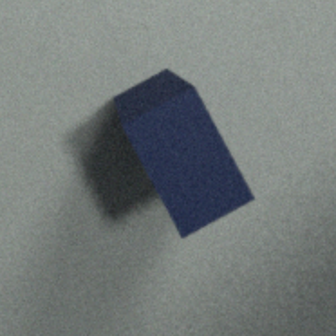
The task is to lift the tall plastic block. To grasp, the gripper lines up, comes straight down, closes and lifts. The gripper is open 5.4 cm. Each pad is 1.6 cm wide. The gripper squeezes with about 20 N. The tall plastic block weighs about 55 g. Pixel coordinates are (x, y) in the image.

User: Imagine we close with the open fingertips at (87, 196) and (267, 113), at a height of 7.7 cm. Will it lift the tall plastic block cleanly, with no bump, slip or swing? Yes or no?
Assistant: Yes
